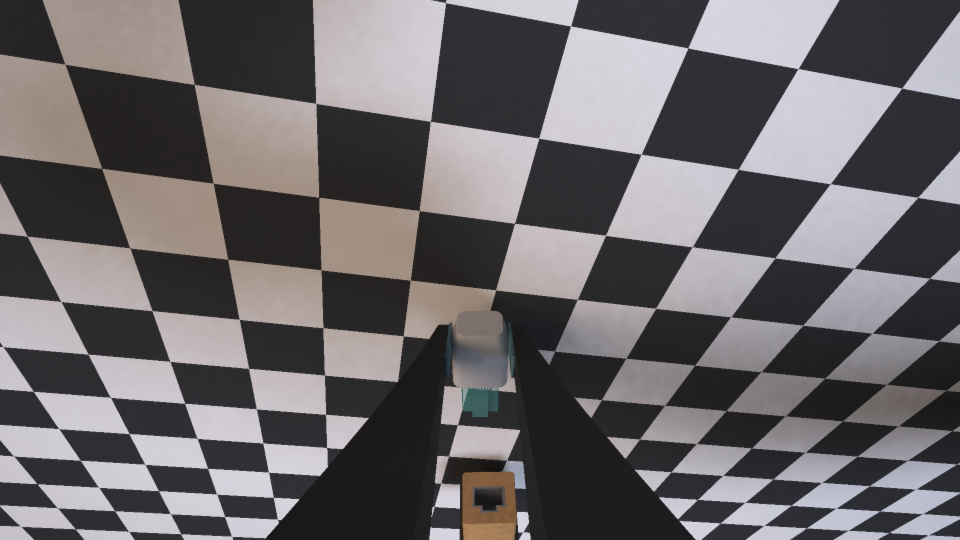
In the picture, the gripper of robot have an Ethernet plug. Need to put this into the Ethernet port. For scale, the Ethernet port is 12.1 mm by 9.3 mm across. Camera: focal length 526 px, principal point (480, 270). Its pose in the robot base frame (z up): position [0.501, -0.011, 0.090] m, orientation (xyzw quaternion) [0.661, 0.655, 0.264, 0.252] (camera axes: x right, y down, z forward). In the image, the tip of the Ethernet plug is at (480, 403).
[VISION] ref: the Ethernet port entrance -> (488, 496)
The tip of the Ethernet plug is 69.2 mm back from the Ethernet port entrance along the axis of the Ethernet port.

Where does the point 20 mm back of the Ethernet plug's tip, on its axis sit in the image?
(480, 361)
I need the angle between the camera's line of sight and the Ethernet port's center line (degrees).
24
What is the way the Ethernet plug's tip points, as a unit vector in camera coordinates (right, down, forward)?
[0.00, 0.80, 0.60]
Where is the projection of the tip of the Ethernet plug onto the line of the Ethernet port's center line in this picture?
(491, 404)
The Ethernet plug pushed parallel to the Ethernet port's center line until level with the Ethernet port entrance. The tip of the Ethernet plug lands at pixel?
(480, 496)
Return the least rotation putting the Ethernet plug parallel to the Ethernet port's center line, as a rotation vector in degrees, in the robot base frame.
[0, 6, 0]
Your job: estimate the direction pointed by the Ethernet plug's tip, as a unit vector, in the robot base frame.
[0.99, 0.00, 0.11]
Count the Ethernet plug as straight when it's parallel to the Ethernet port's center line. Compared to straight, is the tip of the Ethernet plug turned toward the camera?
Yes
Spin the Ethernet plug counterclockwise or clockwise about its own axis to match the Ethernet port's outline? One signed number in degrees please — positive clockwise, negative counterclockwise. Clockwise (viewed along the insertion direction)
-1
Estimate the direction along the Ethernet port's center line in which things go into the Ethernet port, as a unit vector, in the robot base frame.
[1.00, 0.00, 0.00]
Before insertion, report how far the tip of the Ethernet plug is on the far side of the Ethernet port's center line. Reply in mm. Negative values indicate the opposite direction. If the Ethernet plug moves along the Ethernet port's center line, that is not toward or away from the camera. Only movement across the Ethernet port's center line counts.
0
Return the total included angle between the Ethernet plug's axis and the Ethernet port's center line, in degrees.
6
